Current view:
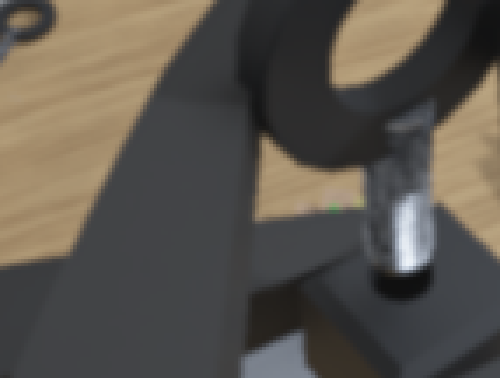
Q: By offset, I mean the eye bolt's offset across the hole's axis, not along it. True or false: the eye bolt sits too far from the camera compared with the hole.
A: False

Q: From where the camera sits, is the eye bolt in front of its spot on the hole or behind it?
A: in front

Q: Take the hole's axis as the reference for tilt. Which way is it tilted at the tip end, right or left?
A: right

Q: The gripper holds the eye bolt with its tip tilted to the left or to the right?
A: The tip is tilted to the right.
